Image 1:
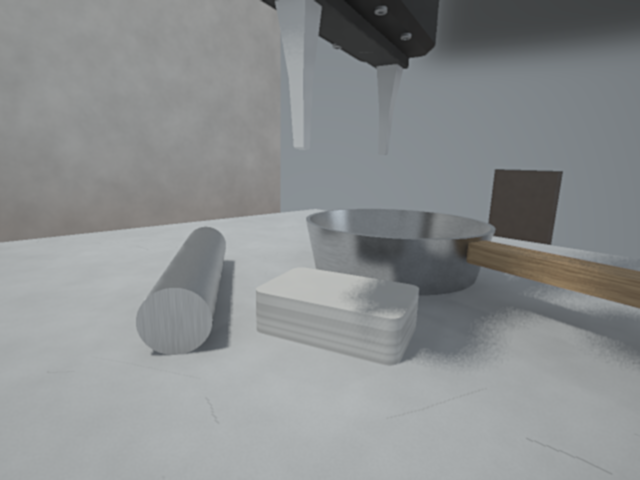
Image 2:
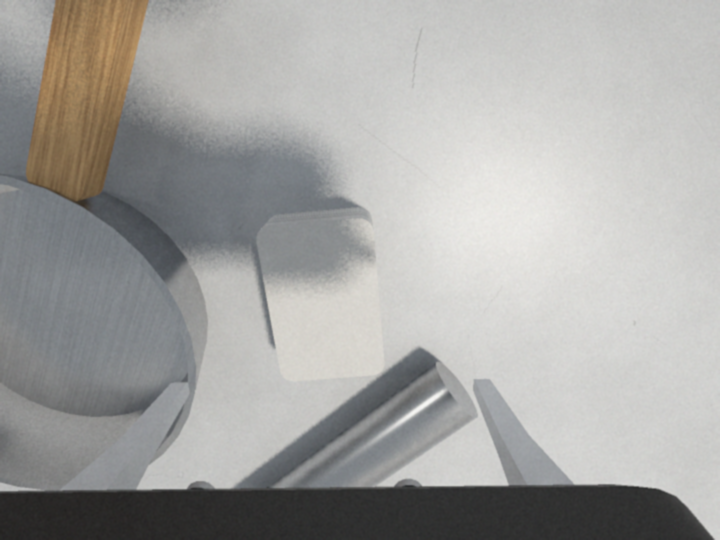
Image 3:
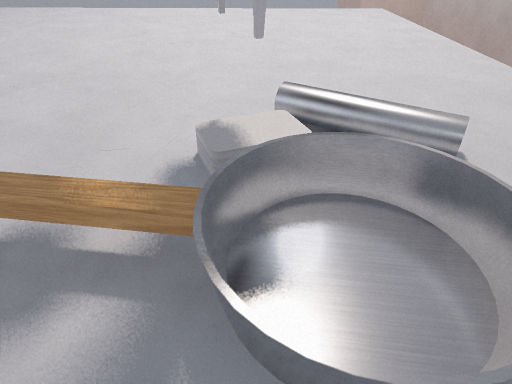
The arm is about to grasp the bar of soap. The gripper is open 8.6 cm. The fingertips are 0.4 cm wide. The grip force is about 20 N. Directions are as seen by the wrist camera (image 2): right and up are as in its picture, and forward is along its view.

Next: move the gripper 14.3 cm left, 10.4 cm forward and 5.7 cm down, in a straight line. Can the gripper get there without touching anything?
No

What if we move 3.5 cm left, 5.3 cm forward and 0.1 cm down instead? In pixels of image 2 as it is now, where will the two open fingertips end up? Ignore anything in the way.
[158, 355] and [358, 352]

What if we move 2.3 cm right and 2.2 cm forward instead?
[279, 369] and [521, 366]
